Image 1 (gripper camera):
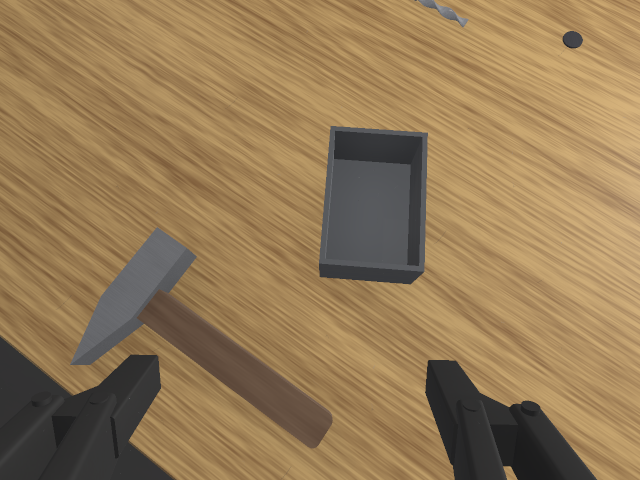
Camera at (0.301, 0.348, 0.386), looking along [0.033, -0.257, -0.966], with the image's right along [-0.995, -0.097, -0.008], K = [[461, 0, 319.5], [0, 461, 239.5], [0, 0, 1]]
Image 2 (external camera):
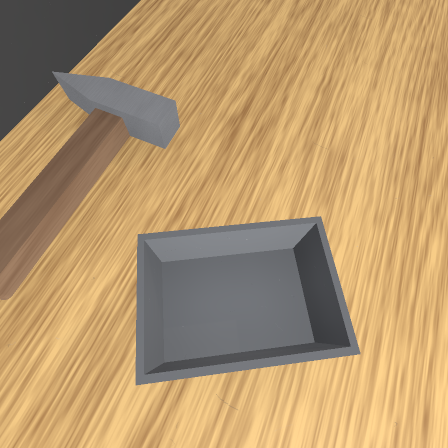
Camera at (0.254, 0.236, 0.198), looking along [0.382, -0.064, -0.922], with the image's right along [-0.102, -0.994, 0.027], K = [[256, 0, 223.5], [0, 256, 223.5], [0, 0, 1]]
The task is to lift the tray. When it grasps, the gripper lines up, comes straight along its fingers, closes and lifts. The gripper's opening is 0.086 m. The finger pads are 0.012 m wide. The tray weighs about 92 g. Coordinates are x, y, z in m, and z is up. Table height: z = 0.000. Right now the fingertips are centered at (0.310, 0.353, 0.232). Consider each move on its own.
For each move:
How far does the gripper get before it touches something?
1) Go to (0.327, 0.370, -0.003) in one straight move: About 0.209 m
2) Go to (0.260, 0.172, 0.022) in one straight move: About 0.234 m
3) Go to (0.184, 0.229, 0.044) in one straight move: About 0.239 m
